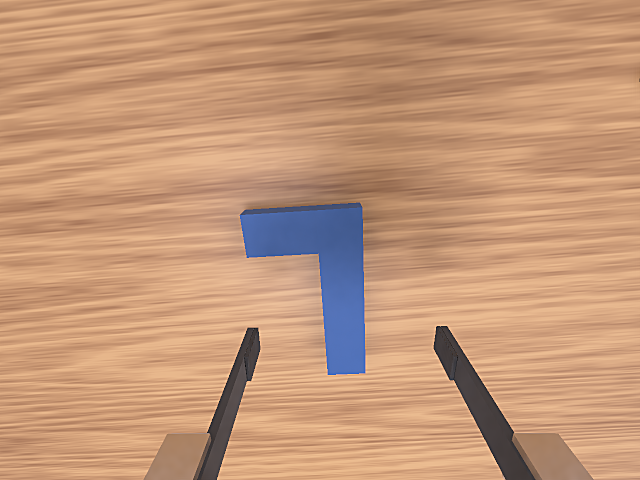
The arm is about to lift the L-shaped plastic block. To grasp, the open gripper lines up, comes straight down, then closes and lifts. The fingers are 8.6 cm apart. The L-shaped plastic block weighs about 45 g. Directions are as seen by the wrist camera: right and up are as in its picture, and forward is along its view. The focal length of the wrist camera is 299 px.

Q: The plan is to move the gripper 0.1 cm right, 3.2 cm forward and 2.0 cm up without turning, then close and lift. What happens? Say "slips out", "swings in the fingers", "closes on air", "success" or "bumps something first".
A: closes on air

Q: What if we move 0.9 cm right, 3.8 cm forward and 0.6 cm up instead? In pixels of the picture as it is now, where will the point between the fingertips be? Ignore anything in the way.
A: (355, 307)

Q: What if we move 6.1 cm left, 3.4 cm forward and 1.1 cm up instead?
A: (241, 301)
